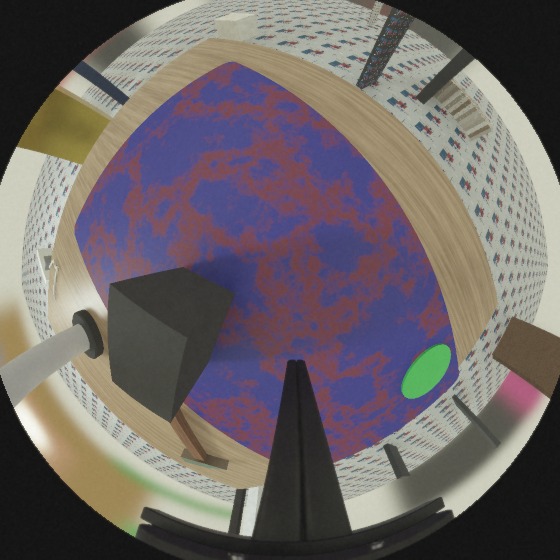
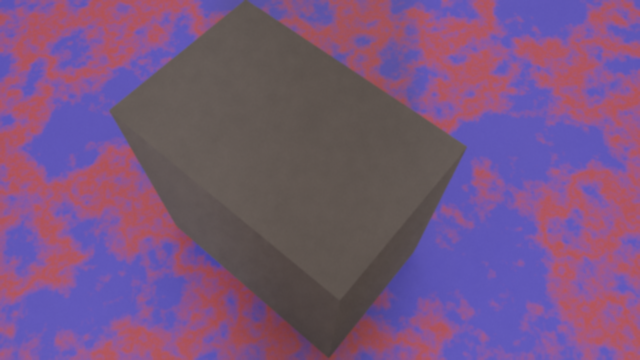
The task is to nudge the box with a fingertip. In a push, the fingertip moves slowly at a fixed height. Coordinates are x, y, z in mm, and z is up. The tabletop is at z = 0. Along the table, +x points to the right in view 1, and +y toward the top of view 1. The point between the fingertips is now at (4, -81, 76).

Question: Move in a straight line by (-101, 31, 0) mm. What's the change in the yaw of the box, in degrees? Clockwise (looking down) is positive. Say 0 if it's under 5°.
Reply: -42

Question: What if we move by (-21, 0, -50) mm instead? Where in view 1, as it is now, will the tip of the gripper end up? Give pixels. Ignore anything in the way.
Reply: (267, 328)

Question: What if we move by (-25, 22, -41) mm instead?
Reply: (261, 308)
